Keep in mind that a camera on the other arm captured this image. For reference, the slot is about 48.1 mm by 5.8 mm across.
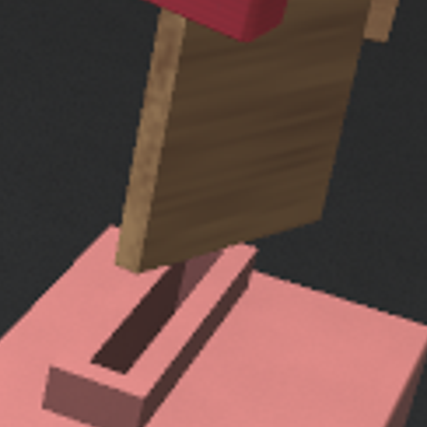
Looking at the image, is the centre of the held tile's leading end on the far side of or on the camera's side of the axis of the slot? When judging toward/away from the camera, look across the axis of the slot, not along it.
Far side

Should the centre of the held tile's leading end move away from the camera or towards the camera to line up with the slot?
Towards

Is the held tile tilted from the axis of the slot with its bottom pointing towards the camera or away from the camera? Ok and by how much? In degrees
Towards, 6°

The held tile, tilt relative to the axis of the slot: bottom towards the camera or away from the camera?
Towards

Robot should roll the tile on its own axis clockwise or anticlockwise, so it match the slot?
anticlockwise

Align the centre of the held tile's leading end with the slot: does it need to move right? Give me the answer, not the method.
No

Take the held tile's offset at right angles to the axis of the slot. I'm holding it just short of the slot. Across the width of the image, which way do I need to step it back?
To the left.
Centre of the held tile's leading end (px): [222, 241]
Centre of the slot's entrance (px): [161, 302]
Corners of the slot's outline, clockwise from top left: [191, 239], [225, 250], [125, 375], [88, 362]
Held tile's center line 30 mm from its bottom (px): [262, 51]
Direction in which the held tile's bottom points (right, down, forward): [-0.10, 0.90, 0.43]
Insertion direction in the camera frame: [-0.09, 0.85, 0.52]
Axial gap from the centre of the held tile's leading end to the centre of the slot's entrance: 1.10 cm
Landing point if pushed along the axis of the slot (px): [207, 303]
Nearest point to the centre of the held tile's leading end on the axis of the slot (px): [175, 240]
